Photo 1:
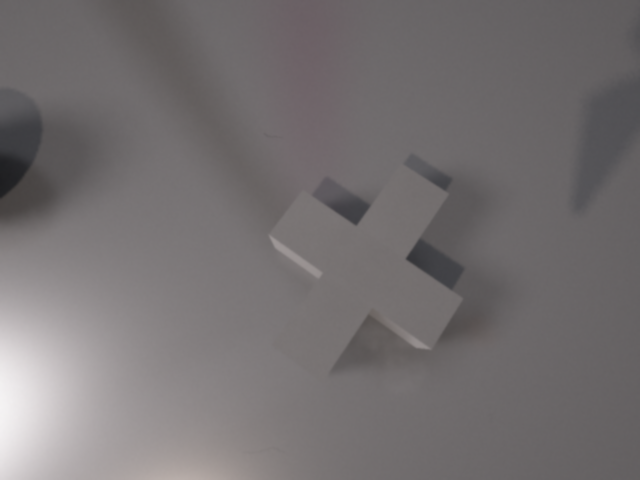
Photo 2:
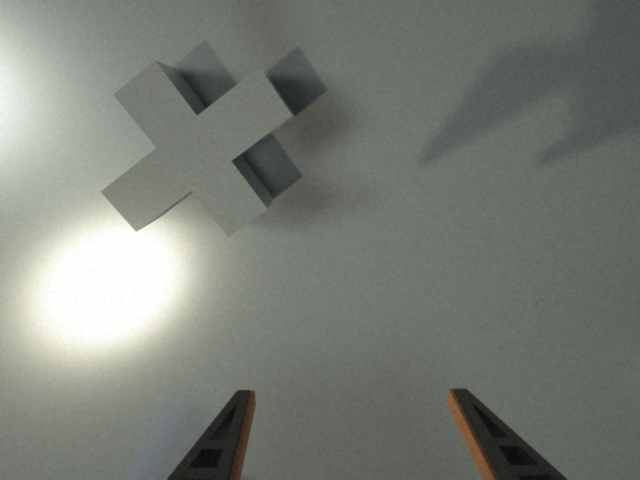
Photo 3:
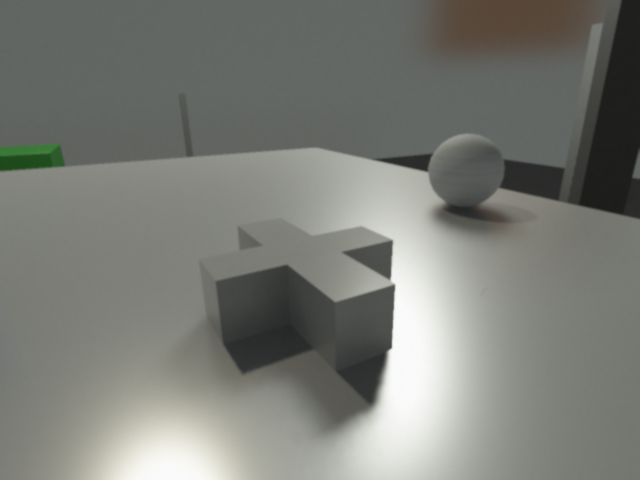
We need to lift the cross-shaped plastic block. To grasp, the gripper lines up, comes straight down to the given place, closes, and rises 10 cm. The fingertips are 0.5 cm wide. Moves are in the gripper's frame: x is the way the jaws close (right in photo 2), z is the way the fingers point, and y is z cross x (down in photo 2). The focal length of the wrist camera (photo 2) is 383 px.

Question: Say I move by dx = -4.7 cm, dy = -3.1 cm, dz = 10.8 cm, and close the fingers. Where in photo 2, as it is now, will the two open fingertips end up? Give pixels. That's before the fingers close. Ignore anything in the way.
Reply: [192, 205] and [295, 205]

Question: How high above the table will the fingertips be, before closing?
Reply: 0.8 cm

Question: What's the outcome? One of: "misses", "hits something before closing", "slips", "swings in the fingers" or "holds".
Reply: hits something before closing

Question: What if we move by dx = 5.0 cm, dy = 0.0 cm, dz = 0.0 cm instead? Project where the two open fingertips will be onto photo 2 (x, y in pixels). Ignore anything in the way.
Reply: [438, 395] and [627, 394]
